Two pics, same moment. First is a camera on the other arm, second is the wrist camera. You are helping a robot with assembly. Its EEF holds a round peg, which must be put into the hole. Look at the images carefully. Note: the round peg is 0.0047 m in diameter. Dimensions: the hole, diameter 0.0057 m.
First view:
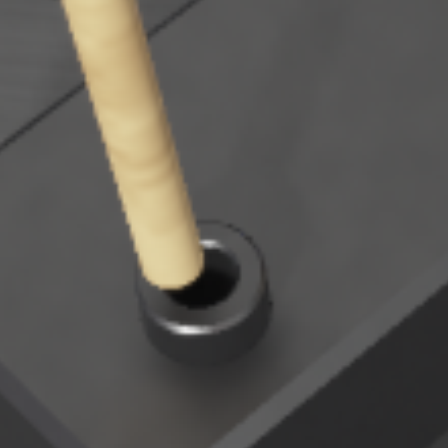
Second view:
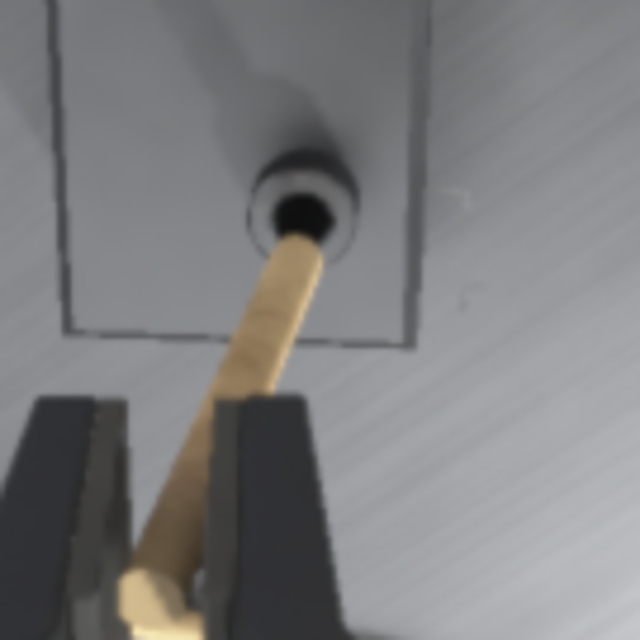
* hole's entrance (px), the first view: (199, 274)
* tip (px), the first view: (173, 262)
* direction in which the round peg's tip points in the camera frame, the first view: [0.05, 0.55, 0.84]
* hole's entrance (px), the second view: (301, 222)
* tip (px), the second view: (296, 260)
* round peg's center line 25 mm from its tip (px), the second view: (244, 380)
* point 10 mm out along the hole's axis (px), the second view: (292, 265)
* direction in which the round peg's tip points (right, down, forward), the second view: [0.17, -0.42, 0.89]
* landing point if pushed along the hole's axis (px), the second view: (300, 242)
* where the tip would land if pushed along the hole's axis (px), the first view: (178, 289)
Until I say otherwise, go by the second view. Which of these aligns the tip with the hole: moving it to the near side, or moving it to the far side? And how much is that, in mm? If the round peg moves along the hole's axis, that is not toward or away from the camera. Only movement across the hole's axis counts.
2 mm to the near side
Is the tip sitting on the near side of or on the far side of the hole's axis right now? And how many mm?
2 mm to the far side
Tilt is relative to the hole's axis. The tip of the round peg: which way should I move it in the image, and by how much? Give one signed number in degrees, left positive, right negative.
5.0°
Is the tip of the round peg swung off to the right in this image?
Yes.
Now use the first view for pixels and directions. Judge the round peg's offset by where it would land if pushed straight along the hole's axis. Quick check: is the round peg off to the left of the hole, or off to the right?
It's off to the left.
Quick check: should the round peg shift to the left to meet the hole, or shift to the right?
It should shift to the right.
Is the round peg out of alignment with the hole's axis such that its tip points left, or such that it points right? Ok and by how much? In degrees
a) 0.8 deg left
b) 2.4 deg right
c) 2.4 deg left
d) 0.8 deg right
b
